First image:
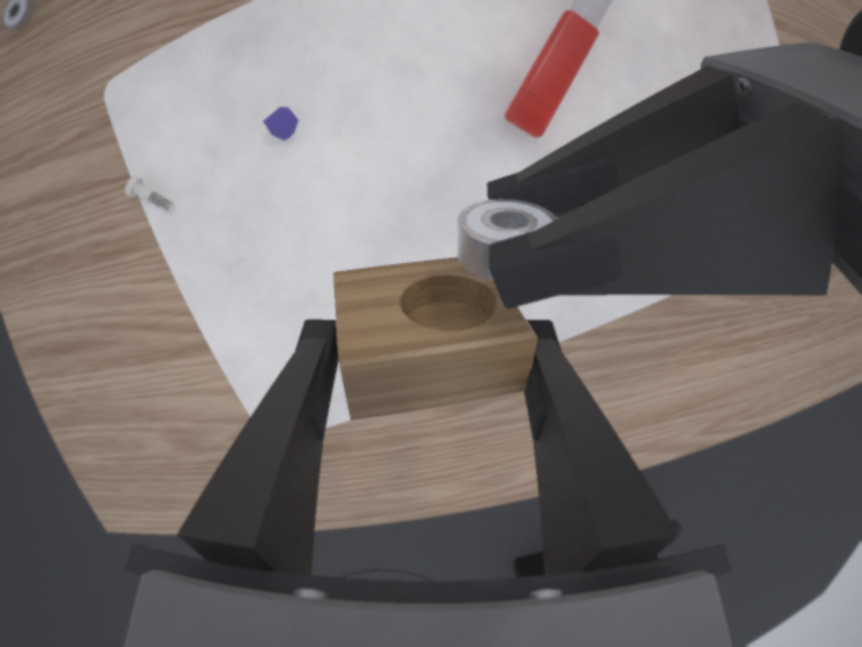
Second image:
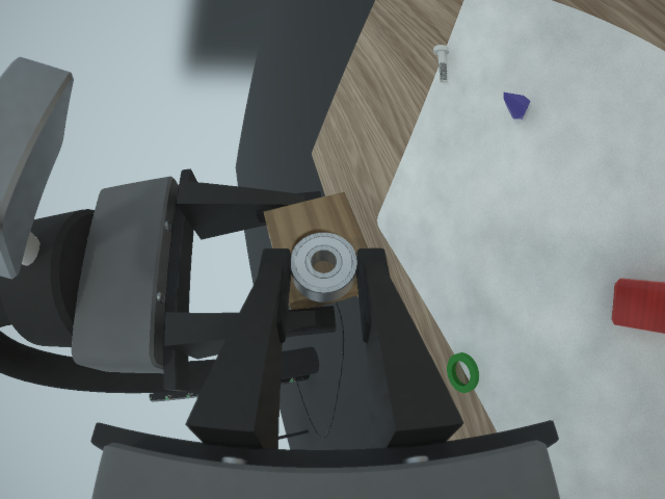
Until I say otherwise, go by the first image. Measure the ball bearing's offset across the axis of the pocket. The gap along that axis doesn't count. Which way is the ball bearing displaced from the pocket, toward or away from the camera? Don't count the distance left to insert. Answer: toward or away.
away
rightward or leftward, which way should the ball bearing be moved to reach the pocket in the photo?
leftward
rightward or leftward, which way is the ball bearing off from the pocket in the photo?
rightward
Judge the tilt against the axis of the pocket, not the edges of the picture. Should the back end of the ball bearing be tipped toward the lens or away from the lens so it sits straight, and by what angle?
Away from the lens, 2°
